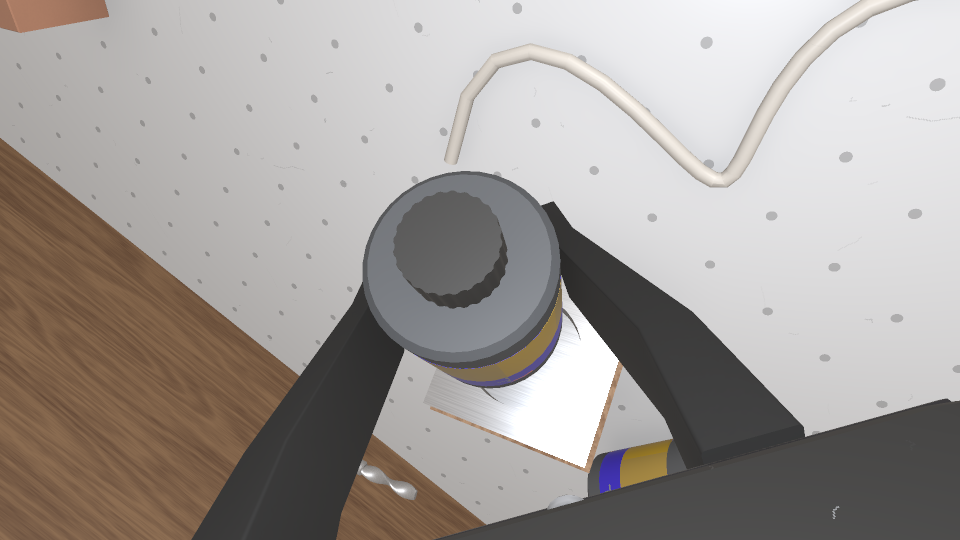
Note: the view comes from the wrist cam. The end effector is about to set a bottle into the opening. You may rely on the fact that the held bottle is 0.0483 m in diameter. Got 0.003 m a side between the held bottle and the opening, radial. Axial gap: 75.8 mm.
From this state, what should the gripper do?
Swing the bottle's tail end 3° left, pivoting on its leading end. Then push it straight in.
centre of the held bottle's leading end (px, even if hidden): (491, 317)
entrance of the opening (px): (523, 348)
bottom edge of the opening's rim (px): (524, 407)
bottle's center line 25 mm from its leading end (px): (481, 299)
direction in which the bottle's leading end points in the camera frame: [0.15, 0.30, 0.94]
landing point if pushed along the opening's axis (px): (519, 351)
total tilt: 3°
